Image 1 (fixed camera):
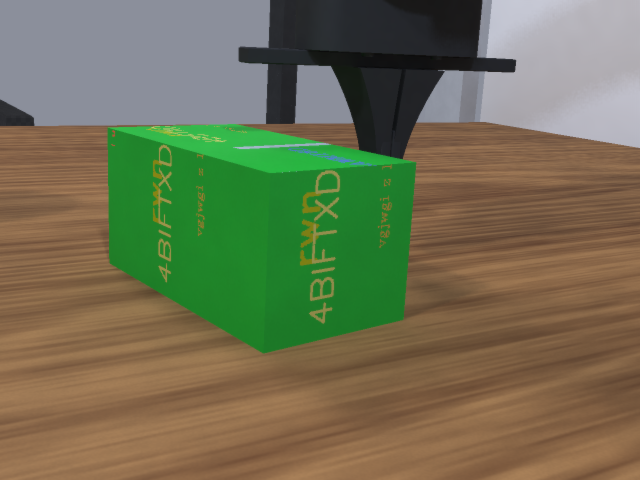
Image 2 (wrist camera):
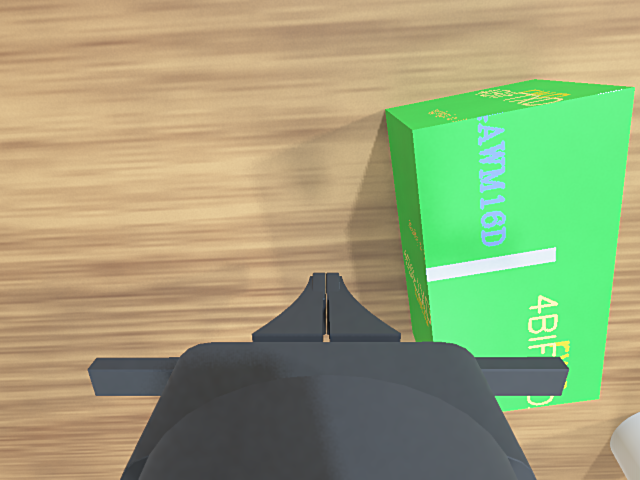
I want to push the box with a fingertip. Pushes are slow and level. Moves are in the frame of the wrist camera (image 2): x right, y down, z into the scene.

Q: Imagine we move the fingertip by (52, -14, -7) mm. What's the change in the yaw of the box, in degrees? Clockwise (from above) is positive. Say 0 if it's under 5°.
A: 12

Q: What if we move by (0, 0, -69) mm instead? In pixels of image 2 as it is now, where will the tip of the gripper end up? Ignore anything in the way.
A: (330, 326)

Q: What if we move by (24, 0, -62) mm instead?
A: (426, 320)
